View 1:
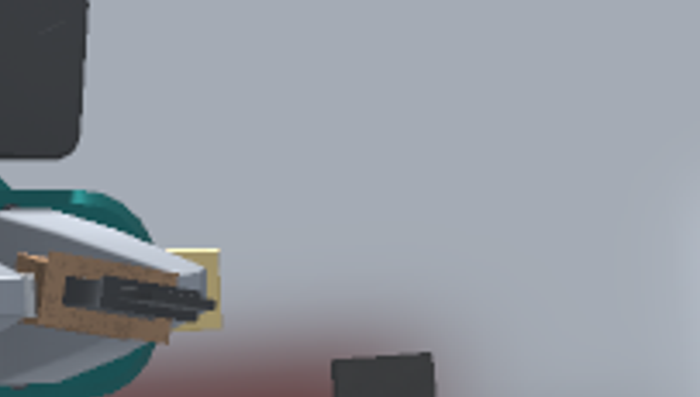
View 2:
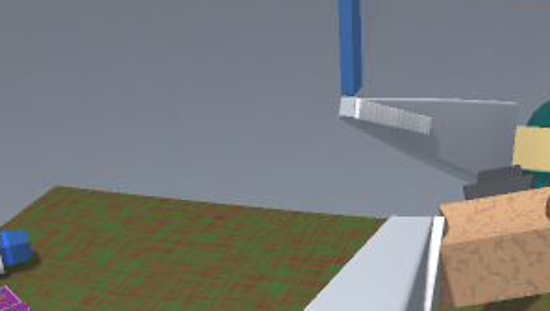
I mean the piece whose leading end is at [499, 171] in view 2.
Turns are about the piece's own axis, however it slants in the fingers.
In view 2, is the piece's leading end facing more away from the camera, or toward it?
Away
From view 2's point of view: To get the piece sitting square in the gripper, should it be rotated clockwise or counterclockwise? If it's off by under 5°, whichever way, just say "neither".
Clockwise
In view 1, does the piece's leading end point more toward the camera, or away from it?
Toward
